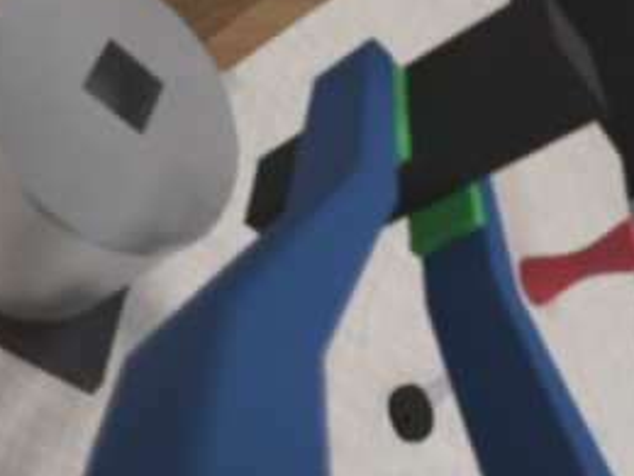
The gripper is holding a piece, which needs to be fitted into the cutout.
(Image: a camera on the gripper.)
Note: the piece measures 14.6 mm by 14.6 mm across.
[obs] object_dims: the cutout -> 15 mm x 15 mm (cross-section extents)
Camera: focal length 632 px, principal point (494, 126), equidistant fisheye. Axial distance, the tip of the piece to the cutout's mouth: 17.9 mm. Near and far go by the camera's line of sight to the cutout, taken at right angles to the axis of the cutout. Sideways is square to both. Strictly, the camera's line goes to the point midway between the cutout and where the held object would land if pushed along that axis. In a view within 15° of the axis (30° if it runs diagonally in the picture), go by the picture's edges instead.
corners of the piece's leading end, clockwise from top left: (258, 158), (315, 201), (306, 266), (242, 223)
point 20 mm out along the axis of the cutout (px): (185, 29)
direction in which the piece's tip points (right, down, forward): [-0.83, 0.45, 0.32]
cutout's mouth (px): (125, 85)
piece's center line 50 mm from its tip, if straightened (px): (531, 72)
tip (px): (281, 212)
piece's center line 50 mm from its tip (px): (531, 72)
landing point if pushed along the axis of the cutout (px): (220, 247)
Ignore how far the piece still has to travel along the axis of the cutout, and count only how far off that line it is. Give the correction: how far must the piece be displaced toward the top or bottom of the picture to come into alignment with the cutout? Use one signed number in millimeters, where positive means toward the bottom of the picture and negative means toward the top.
-35 mm
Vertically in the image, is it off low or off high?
Low
